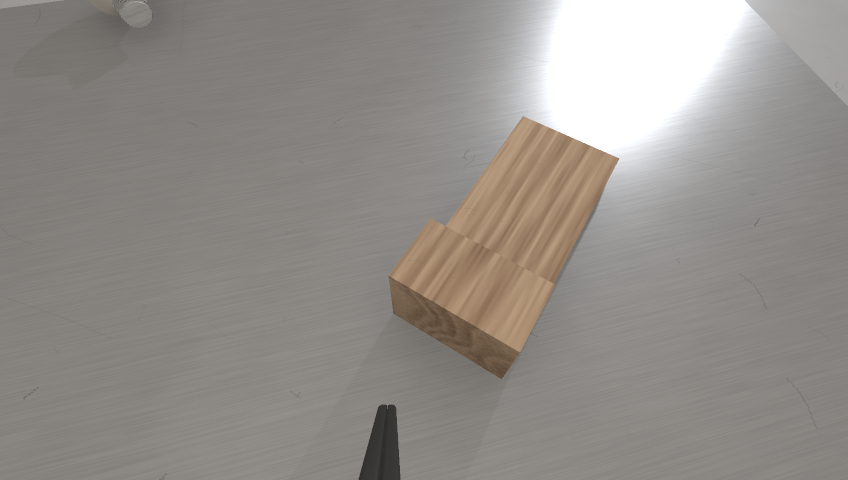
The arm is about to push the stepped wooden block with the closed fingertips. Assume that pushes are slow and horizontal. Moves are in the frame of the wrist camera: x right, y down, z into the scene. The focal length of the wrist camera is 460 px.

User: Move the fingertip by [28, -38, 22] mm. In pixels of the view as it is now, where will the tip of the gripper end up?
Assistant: [466, 289]

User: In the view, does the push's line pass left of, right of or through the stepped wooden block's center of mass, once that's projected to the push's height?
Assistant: Through it

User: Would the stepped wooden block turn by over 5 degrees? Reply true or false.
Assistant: false

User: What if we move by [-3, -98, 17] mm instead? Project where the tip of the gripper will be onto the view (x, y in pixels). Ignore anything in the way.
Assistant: [382, 126]

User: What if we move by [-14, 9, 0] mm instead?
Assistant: [343, 439]
